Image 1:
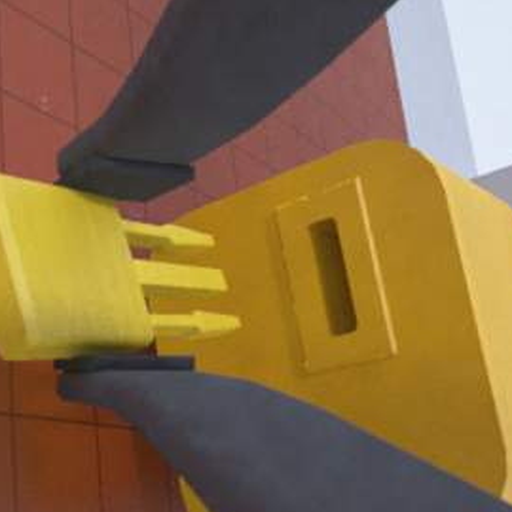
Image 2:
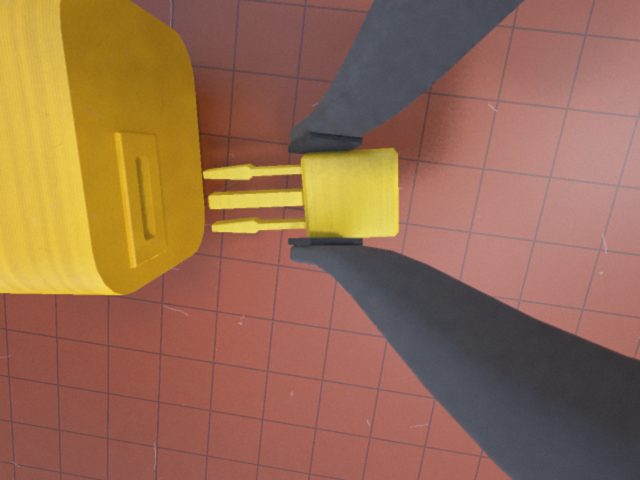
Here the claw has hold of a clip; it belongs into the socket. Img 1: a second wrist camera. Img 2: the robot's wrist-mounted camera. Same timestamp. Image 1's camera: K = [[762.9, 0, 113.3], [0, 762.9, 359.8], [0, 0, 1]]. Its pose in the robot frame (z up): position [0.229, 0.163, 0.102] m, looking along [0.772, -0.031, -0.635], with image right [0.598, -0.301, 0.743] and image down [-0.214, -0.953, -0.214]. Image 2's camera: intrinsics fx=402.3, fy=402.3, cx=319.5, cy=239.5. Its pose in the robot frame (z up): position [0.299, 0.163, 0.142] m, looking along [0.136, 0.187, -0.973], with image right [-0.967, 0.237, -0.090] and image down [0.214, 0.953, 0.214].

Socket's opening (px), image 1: (330,277)
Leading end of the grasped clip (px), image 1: (215,285)
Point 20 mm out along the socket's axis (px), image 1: (270,265)
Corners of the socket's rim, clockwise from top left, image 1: (303,226), (334,215), (359,330), (327,338)
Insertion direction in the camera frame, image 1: [0.65, 0.00, 0.76]
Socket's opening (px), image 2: (146,198)
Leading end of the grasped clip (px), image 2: (210,200)
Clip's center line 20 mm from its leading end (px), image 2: (283,197)
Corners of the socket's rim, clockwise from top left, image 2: (135,156), (147,156), (156,236), (144,241)
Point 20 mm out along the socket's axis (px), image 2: (229,197)
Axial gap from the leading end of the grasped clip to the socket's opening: 9.5 mm
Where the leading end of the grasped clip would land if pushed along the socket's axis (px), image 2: (177,200)
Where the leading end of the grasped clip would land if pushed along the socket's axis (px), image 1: (244,289)
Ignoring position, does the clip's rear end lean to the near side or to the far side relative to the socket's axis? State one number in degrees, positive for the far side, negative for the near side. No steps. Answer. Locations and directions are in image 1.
-2
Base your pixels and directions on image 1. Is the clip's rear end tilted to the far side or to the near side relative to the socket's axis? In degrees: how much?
2° to the near side
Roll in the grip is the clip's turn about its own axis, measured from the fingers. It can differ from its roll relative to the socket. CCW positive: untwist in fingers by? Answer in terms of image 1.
-19°
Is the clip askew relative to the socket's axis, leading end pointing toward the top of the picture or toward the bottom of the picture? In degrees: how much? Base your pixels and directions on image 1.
1° up
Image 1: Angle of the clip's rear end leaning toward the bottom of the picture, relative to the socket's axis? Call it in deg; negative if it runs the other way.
+1
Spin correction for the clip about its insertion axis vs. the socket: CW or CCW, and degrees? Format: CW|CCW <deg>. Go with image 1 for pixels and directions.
CW 7
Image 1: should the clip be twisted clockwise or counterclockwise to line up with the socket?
clockwise
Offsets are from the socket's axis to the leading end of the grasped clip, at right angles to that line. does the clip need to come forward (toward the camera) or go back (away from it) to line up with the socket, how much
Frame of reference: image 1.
forward, 15.6 mm
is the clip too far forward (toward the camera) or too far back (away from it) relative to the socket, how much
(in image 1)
too far back, 15.6 mm
